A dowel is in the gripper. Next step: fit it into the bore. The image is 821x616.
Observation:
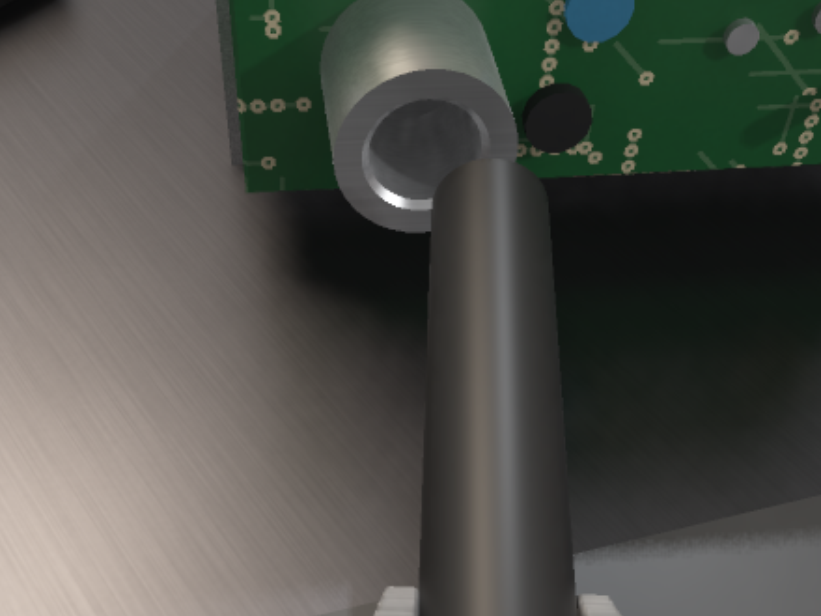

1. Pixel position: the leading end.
[489, 208]

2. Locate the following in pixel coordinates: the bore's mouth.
[426, 155]

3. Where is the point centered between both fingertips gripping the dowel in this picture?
[495, 611]

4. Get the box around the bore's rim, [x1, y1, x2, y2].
[369, 103, 482, 204]

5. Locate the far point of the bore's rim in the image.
[439, 201]

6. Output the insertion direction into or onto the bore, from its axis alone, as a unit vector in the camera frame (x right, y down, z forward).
[-0.12, -0.77, 0.63]

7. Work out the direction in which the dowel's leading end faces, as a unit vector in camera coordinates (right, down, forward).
[0.04, -0.78, 0.63]

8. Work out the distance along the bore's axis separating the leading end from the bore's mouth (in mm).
8.1 mm

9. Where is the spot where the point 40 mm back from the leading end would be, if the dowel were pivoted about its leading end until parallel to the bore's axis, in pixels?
[582, 532]

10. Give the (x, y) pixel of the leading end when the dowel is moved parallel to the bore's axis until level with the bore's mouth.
[475, 160]

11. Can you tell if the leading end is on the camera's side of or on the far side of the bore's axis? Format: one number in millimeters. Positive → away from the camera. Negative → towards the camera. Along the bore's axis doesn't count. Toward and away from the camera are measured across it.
2.2
